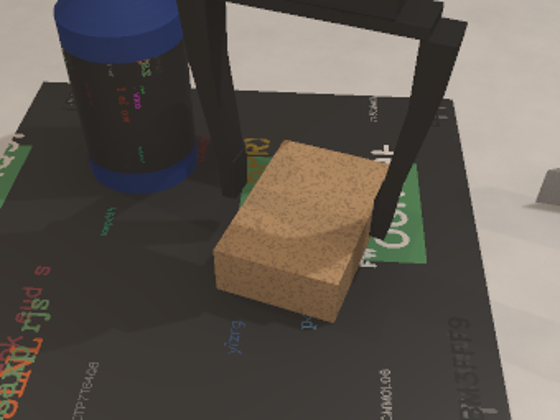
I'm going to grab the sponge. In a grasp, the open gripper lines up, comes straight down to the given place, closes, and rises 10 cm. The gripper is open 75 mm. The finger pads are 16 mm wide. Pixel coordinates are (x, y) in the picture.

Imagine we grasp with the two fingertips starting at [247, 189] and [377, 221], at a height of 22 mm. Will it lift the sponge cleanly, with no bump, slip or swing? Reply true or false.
true
